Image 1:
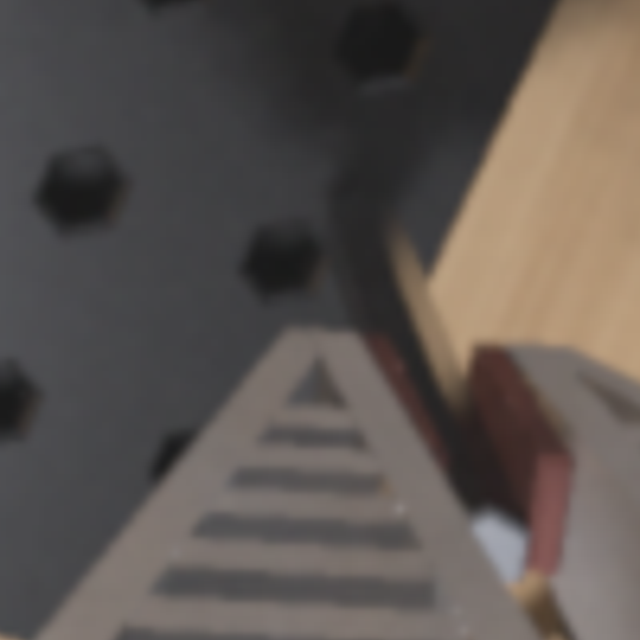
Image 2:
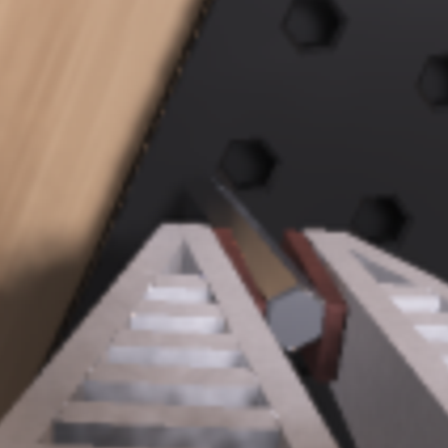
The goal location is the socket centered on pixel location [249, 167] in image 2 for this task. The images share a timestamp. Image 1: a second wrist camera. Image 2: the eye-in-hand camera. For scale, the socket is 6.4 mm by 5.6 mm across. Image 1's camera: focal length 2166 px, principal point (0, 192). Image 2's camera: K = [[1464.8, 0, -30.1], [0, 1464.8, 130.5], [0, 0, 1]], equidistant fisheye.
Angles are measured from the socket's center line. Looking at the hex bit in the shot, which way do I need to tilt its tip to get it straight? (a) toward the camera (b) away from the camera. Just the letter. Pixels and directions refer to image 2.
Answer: a

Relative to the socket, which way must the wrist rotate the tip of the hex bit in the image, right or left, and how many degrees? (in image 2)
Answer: Right, 8 degrees

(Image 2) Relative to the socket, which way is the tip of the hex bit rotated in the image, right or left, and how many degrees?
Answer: Left, 8 degrees

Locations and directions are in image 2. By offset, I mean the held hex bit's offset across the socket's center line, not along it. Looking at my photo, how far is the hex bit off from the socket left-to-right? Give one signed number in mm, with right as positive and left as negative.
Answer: -5.7 mm

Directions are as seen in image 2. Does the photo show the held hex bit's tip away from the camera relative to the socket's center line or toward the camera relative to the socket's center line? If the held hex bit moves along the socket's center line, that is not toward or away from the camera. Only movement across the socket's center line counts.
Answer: Away

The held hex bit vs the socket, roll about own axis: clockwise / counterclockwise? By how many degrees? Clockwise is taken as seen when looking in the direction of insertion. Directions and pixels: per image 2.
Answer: Counterclockwise, 18°

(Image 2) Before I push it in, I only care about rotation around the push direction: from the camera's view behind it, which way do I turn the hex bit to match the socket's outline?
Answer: Clockwise

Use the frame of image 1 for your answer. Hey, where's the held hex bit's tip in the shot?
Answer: (358, 222)

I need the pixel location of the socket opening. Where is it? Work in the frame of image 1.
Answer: (286, 262)

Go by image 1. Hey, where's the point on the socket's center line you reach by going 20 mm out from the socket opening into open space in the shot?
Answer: (357, 361)

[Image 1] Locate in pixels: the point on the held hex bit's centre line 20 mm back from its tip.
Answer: (401, 339)

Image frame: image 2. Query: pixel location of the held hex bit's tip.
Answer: (206, 202)

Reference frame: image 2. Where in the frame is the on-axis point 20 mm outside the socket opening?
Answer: (261, 217)

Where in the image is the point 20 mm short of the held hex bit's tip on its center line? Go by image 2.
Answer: (237, 242)

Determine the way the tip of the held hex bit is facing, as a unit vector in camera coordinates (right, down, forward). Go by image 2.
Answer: [0.00, -0.16, 0.99]

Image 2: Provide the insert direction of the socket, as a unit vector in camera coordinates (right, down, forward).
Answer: [0.12, -0.23, 0.96]

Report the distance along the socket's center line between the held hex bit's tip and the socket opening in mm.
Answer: 1.9 mm

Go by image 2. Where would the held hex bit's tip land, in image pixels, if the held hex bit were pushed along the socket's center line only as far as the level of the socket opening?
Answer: (205, 197)

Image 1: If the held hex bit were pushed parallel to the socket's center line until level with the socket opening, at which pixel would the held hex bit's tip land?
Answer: (351, 214)
